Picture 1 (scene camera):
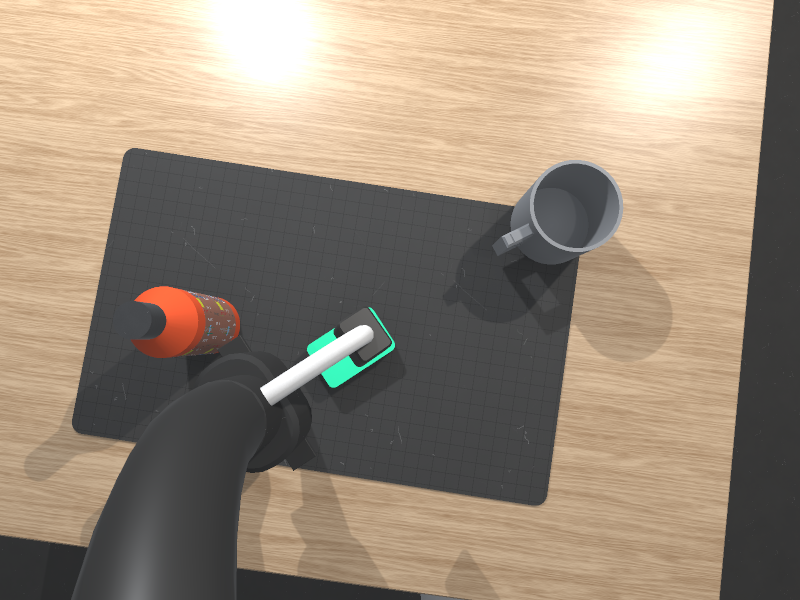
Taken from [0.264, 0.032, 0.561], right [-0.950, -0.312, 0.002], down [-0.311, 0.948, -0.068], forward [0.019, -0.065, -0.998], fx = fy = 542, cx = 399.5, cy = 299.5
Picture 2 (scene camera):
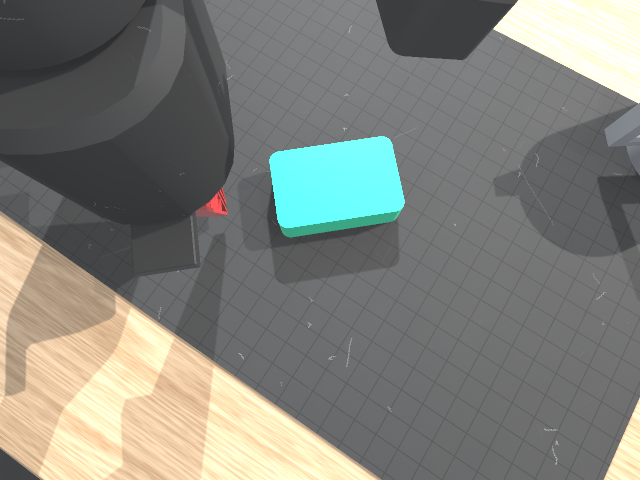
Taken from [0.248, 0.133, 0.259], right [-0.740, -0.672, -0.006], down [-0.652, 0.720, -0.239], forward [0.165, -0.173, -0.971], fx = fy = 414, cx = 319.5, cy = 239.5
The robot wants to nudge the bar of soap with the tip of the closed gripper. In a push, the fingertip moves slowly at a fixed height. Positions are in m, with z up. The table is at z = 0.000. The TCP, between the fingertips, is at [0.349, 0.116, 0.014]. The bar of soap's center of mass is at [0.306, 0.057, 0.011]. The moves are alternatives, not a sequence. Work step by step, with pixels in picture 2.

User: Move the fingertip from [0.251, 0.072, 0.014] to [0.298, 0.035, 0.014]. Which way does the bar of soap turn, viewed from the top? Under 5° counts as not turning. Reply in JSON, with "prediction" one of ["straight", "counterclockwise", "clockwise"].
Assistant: Center of mass: [335, 187]
Path: [387, 261] to [368, 170]
Looking along the push, its line passes 0.023 m right of the center of mass.
Pushing on the right turns it counterclockwise.
Answer: {"prediction": "counterclockwise"}

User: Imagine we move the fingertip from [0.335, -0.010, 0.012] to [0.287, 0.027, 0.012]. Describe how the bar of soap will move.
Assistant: Center of mass: [335, 187]
Path: [370, 91] to [389, 173]
Looking along the push, its line passes 0.035 m left of the center of mass.
Pushing on the left turns it clockwise.
Answer: It slides, and turns clockwise by about 25° (seen from above).

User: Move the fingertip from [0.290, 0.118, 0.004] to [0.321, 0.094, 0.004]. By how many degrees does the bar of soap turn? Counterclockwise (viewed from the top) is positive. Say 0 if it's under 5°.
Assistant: Center of mass: [335, 187]
Path: [288, 276] to [280, 217]
Looking along the push, its line passes 0.038 m left of the center of mass.
Pushing on the left turns it clockwise.
Answer: -21
